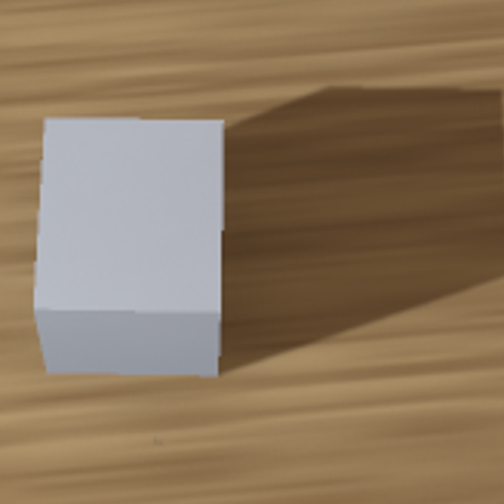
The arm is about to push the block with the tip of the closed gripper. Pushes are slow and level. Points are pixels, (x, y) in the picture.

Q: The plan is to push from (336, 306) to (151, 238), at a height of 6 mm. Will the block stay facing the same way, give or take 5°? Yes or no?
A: No
